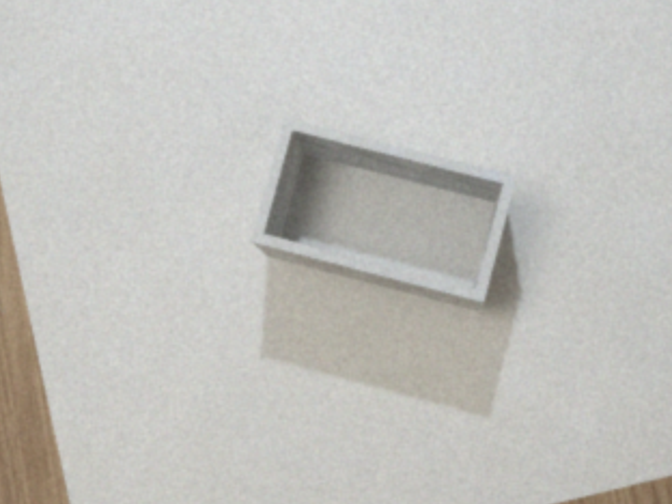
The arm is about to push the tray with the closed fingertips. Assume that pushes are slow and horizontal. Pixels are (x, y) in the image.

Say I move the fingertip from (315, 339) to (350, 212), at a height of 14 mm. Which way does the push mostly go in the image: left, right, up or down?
up

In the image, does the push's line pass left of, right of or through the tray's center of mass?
Left of it

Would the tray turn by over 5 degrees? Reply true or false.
true
